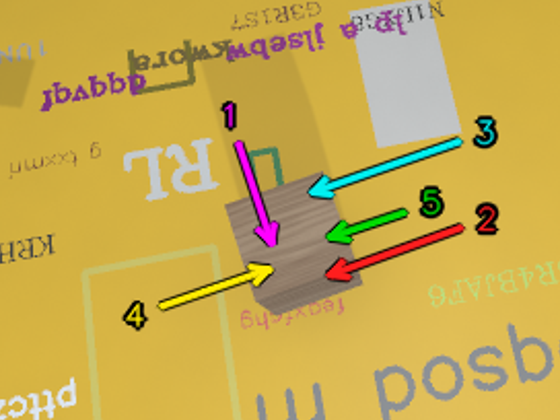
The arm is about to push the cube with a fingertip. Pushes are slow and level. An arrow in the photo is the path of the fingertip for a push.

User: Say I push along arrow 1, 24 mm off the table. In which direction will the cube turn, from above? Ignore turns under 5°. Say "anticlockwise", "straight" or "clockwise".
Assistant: anticlockwise
